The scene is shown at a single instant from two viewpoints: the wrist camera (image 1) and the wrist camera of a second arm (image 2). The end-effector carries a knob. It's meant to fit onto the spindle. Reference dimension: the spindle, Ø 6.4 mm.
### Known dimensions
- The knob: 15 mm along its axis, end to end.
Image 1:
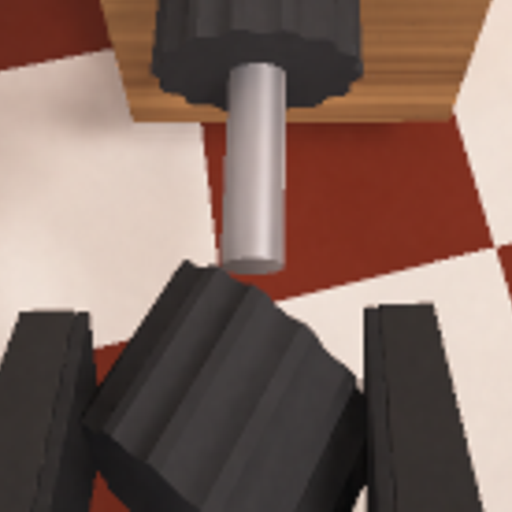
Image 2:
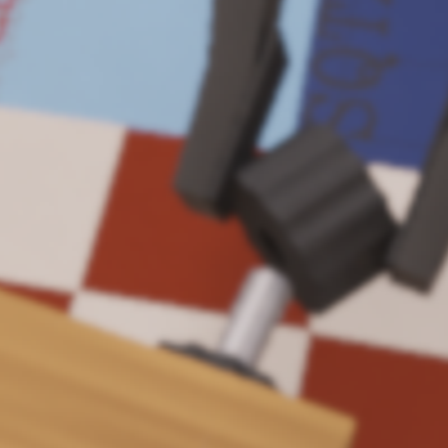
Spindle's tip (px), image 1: [252, 266]
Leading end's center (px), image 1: [274, 353]
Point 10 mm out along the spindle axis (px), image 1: [248, 394]
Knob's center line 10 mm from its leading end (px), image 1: [210, 468]
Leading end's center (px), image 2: [272, 247]
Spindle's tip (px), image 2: [270, 284]
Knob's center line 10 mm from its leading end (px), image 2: [329, 209]
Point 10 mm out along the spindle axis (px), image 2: [296, 229]
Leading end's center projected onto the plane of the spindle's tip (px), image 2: [254, 284]
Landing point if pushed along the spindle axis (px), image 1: [275, 269]

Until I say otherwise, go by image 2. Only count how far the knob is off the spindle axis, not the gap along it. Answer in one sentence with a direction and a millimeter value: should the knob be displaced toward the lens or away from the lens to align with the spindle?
It should be displaced 1.8 mm toward the lens.

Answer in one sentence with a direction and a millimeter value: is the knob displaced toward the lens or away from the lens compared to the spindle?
It is displaced 1.8 mm away from the lens.

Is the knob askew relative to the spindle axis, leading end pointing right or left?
Left

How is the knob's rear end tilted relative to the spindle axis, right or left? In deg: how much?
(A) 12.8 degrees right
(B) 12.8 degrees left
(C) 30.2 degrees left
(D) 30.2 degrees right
D

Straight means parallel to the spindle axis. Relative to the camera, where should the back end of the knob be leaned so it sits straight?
Away from the camera

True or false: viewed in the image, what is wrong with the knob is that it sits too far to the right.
False

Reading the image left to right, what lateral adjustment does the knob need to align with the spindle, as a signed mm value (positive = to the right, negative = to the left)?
+2.0 mm
